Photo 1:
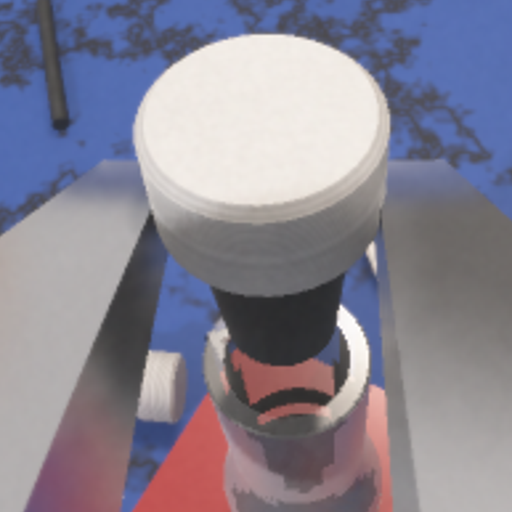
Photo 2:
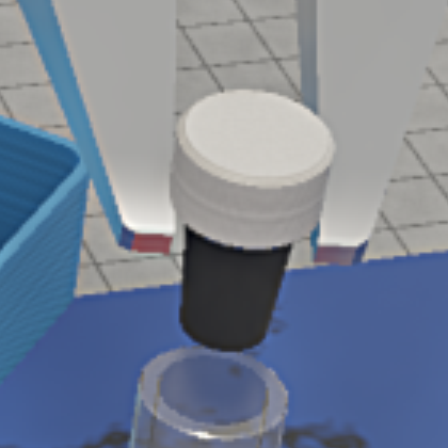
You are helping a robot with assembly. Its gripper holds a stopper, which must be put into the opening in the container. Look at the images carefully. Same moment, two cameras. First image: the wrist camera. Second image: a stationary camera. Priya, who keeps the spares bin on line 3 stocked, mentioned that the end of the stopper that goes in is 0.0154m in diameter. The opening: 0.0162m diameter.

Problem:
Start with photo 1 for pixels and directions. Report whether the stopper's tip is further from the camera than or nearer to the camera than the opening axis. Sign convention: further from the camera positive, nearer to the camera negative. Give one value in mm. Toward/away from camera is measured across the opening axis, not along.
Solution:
0
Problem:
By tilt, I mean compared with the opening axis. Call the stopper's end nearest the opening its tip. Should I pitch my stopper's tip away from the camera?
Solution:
Yes.
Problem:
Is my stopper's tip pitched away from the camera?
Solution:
No.
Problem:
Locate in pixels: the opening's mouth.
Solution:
(286, 358)
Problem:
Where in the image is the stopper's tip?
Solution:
(281, 317)
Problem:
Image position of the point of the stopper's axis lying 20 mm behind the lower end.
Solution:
(270, 213)
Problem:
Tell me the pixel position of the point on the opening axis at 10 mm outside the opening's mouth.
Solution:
(282, 325)
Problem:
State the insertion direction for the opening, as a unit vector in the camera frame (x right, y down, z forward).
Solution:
[-0.02, 0.68, 0.73]
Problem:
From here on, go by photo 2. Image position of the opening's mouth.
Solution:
(213, 390)
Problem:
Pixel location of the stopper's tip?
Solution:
(223, 323)
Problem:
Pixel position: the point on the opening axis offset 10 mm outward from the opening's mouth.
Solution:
(222, 335)
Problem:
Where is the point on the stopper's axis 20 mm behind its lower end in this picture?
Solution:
(242, 213)
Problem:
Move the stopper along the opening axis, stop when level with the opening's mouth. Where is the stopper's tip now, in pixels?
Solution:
(213, 389)
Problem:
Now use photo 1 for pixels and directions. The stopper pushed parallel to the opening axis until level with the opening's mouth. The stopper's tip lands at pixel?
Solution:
(287, 359)
